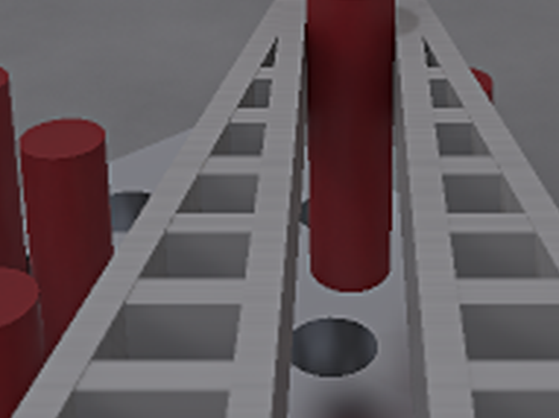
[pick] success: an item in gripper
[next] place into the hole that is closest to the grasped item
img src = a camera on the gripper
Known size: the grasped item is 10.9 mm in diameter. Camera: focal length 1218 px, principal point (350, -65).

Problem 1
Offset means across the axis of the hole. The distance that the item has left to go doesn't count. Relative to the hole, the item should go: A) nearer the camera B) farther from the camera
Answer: A

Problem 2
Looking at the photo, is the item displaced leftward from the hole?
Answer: No

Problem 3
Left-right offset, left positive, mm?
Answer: -2.6 mm

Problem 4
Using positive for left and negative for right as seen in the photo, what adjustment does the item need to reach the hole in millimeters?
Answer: +2.6 mm

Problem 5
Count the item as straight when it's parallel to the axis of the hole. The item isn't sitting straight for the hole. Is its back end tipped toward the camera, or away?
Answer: Toward

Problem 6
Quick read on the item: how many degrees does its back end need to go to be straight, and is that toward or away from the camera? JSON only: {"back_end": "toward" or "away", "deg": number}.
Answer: {"back_end": "away", "deg": 5}

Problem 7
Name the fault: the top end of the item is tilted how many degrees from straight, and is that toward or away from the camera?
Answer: 5 degrees toward the camera
